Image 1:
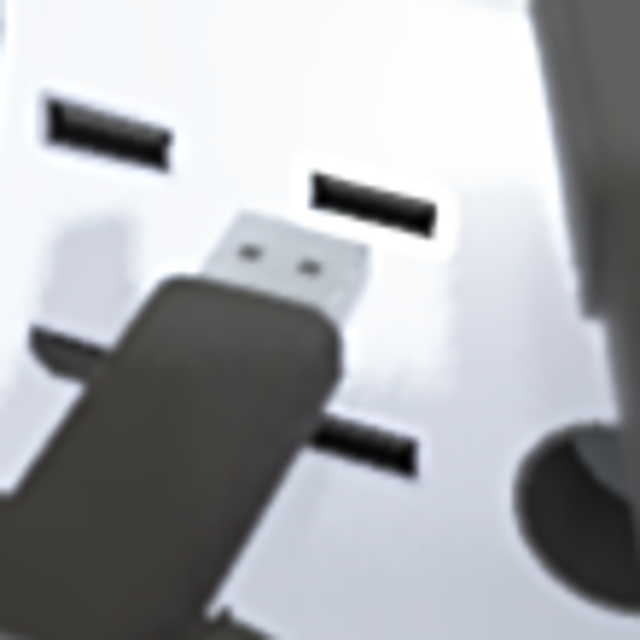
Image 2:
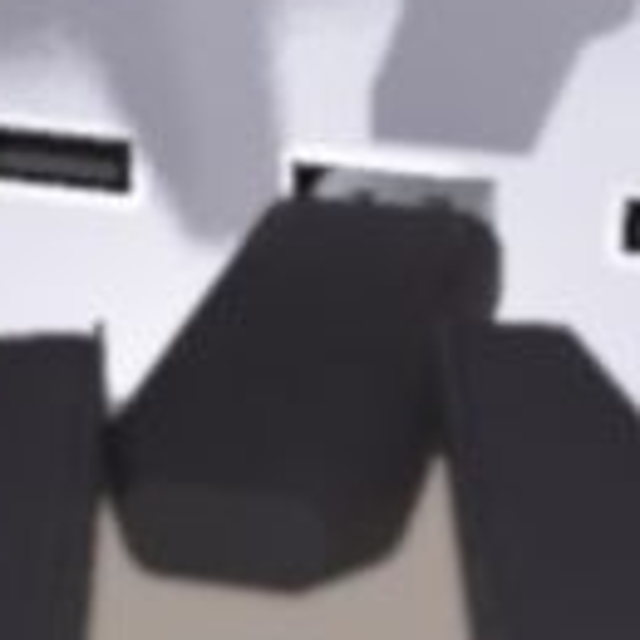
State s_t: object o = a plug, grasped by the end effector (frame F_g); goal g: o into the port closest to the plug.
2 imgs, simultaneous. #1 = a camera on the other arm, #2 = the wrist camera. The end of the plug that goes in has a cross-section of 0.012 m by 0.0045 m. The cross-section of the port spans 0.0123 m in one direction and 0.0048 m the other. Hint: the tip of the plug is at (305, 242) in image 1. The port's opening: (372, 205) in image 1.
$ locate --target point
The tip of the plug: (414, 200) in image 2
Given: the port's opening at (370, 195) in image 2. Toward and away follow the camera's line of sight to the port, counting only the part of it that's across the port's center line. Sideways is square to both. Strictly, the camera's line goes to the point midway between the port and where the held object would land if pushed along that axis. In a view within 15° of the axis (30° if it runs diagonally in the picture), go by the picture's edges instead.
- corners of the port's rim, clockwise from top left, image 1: (306, 163), (443, 199), (439, 247), (303, 211)
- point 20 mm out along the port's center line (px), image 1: (286, 329)
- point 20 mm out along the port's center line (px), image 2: (305, 321)
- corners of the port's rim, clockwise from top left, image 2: (289, 157), (453, 175), (450, 234), (289, 215)
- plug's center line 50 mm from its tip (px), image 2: (229, 526)
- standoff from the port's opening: 0.5 cm
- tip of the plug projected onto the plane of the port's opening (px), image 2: (426, 174)
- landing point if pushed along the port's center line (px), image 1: (325, 215)

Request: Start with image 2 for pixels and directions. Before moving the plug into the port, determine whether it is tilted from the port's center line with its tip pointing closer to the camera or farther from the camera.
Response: farther

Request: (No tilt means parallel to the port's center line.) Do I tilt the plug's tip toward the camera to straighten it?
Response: Yes.

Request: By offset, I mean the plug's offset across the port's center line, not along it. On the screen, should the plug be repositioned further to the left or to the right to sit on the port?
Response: It should be repositioned further to the left.

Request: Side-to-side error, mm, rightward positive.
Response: 3 mm

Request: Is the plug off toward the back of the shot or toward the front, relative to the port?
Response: Toward the front

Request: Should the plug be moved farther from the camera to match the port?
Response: Yes

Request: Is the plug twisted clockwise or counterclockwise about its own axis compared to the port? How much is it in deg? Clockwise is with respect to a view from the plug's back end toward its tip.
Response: counterclockwise, 1 degree
